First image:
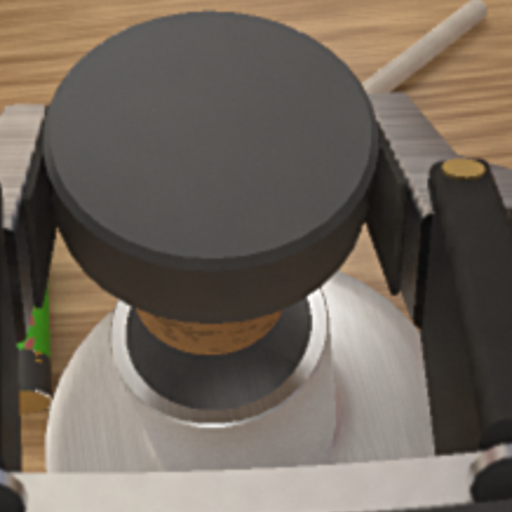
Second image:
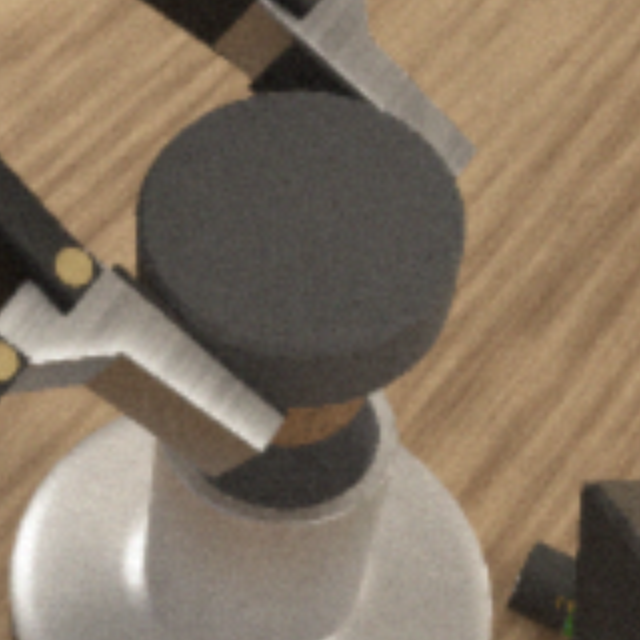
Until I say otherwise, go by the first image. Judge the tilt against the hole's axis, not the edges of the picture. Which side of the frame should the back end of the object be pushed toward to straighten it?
Left
